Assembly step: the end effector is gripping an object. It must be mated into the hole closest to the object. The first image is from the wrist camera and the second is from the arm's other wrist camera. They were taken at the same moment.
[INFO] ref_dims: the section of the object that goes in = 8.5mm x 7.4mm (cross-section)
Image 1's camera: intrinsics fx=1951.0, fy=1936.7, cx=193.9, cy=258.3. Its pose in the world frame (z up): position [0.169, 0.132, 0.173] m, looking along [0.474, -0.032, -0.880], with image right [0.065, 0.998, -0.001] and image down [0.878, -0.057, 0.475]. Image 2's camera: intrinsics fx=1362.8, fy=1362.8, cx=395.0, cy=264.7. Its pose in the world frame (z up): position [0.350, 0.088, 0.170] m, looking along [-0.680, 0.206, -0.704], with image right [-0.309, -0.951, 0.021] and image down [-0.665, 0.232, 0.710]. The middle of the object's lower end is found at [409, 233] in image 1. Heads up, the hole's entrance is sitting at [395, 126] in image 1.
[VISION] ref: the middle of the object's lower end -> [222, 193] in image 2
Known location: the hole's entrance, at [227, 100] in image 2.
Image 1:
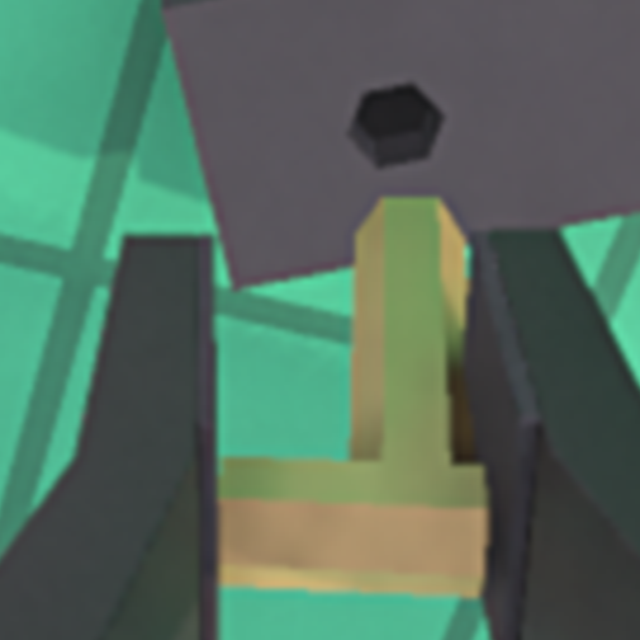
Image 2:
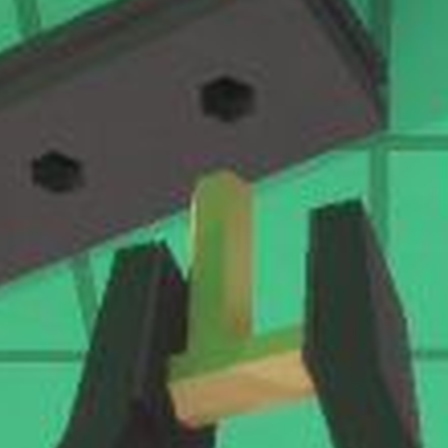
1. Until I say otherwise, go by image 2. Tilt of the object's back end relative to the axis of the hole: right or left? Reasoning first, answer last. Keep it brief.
Tip at [222, 193]
30 mm back along its center line: [217, 349]
If it were straight, that would be at [204, 368]
The difference has a component of 10.9 px right
At about 8.76 px/mm, that's 10.9 / 8.76 = 1.2 mm
Its back end leans asin(1.2 / 30) = 2° that way, so its tip points left
Final answer: Right

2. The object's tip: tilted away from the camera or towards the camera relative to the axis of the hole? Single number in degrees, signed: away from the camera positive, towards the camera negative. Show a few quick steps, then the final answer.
If it were straight, the object would be seen about 43° from end-on
It's seen about 36° from end-on
Its back end leans 43 - 36 = 7° towards the camera, so its tip points away from the camera
Final answer: 7

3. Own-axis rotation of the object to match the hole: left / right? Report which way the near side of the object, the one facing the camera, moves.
Left
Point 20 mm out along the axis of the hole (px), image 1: [418, 230]
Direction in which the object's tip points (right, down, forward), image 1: [0.08, -0.55, 0.83]
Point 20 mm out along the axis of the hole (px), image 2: [217, 195]
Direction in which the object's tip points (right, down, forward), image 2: [-0.08, -0.63, 0.77]
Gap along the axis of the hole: 20.2 mm
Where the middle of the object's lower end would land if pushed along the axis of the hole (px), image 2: [232, 97]
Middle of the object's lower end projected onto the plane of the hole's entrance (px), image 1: [387, 128]

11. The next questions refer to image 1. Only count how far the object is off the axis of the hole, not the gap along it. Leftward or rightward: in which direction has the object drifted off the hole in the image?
Leftward

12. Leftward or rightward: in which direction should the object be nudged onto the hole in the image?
Rightward
